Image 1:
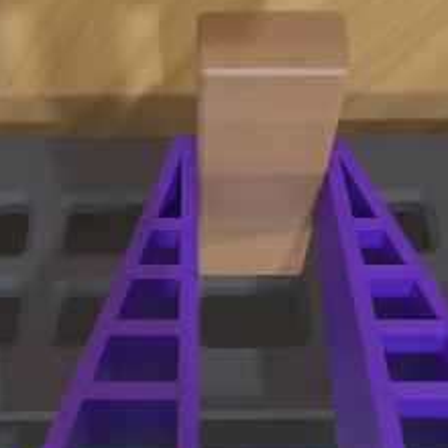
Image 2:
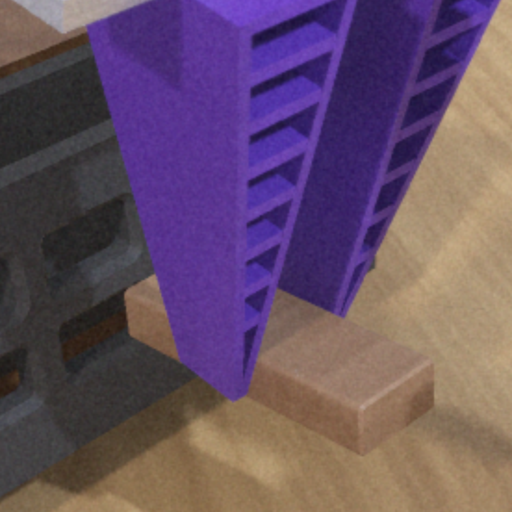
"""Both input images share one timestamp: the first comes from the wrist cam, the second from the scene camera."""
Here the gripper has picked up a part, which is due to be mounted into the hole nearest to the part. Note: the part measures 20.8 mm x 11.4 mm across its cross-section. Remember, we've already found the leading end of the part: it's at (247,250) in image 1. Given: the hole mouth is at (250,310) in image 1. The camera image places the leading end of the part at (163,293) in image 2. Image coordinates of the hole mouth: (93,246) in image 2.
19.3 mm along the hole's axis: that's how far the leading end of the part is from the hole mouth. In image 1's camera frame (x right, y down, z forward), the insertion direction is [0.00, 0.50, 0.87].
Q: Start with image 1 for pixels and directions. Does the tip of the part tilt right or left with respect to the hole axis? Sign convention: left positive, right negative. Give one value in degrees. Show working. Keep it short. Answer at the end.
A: Tip at (247,250)
50 mm back along its center line: (266,98)
If it were straight, that would be at (266,105)
The difference has a component of 1.5 px left
At about 6.69 px/mm, that's 1.5 / 6.69 = 0.2 mm
Its rear end leans asin(0.2 / 50) = 0° that way
Answer: 0
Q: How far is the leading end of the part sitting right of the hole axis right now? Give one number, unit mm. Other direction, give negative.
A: -2.2
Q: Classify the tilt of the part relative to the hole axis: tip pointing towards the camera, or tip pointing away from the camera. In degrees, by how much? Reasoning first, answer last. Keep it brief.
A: If it were straight, the part would be seen about 26° from end-on
It's seen about 27° from end-on
Its rear end leans 27 - 26 = 1° away from the camera, so its tip points towards the camera
Answer: 1° towards
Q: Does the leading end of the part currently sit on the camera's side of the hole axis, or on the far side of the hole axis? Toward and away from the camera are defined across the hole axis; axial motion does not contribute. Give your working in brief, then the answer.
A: Image 1: tip at (247,250), hole at (250,310)
Image 2: tip at (163,293), hole at (93,246)
Let g be the gap along the axis, d the offset away from image 1's camera, and s the offset to the right in image 1
s ≈ -2.2 mm
In image 1 it looks 11.6 mm out along the axis: 0.37 g + 0.93 d + 0.01 s = 11.6
In image 2 it looks 16.6 mm out along the axis: 0.7 g + 0.39 d - 0.6 s = 16.6
Solving: g = 19.1 mm, d = 4.9 mm
Answer: far side
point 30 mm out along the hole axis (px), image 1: (259,250)
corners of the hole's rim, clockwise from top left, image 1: (198,283), (299,282), (303,338), (199,339)
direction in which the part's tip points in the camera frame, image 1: [0.00, 0.52, 0.85]
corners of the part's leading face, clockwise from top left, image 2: (124,291), (196,252), (200,294), (130,334)
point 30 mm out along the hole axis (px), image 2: (191,290)
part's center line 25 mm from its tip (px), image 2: (250,335)
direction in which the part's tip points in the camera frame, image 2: [-0.75, -0.36, 0.56]
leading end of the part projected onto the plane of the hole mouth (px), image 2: (101,264)
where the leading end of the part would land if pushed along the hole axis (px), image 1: (242,288)
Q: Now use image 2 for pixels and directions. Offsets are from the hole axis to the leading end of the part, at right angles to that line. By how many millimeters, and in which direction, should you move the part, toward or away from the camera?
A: 4.5 mm toward the camera
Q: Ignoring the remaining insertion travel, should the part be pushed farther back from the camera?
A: No.
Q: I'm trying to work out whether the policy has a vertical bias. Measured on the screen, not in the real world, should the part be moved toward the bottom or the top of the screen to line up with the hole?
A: Top
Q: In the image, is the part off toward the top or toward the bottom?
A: Bottom
